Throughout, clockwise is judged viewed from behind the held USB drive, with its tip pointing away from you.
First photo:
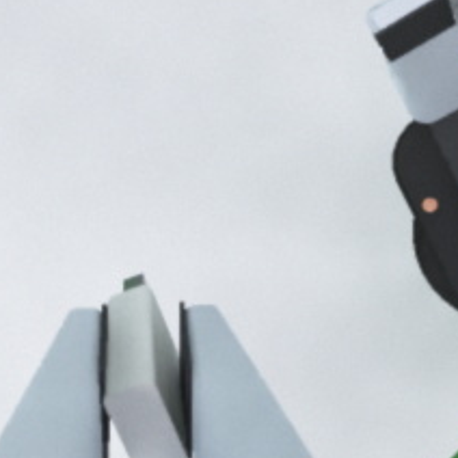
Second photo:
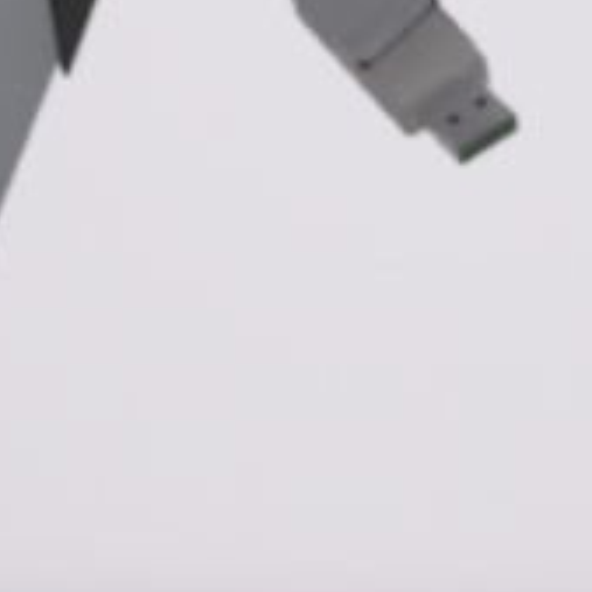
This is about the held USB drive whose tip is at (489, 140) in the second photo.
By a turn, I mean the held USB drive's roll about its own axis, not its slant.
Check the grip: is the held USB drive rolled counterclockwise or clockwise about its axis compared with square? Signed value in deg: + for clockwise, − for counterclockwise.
-19

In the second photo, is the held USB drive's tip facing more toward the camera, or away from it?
toward

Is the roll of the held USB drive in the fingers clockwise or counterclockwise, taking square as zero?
counterclockwise
